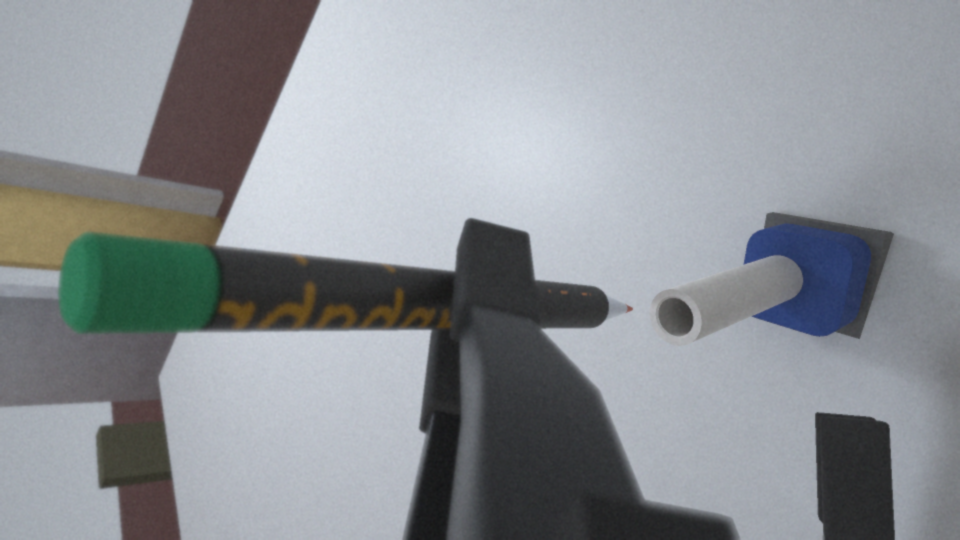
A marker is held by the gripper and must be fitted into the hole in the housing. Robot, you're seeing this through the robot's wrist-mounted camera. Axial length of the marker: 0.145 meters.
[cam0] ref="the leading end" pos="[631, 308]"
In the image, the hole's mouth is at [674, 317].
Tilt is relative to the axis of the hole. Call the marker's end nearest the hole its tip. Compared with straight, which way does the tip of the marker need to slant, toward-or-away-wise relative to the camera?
Toward the camera

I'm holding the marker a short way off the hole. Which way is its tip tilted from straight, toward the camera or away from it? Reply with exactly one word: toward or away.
away

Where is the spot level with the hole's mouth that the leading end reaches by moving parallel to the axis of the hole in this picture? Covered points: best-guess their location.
[650, 302]

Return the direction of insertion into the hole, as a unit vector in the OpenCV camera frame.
[0.77, -0.16, 0.62]

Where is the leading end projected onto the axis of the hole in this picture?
[655, 324]

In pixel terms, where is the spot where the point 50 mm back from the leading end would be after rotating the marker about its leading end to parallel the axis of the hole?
[511, 348]

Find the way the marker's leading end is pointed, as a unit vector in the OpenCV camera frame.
[0.63, 0.08, 0.77]

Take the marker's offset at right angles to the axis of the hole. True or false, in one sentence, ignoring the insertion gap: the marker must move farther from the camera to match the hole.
False, it must not move farther from the camera.

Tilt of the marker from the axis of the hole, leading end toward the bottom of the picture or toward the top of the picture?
Down

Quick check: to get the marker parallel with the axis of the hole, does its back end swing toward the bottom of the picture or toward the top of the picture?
Down

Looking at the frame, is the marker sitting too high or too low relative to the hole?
Too high

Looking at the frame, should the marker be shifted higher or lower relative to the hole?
Lower

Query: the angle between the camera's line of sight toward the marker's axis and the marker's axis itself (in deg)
24.7°

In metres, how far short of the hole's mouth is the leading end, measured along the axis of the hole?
0.010 m

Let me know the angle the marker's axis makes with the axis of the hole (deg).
17.5°
